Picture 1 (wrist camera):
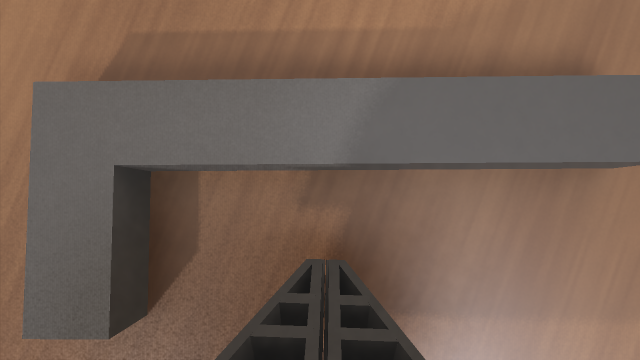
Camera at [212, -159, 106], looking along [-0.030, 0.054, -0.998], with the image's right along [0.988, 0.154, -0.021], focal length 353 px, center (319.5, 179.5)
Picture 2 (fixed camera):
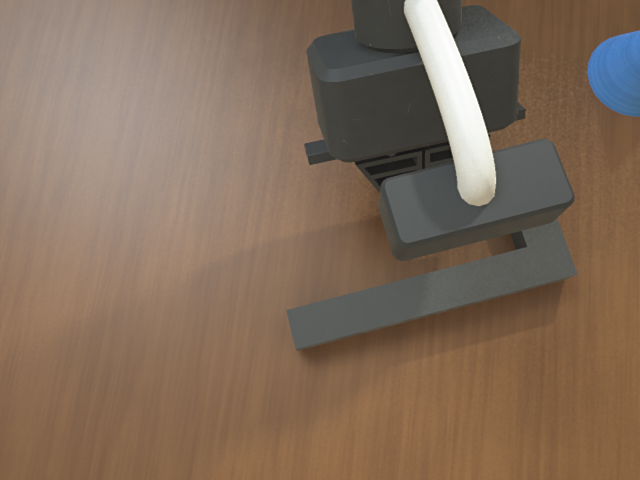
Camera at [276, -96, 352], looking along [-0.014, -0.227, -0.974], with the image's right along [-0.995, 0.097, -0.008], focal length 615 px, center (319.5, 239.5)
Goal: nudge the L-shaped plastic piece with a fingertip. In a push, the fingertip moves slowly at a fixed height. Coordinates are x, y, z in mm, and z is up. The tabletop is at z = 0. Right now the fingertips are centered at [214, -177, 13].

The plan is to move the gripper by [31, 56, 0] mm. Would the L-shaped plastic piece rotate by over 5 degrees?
Yes.
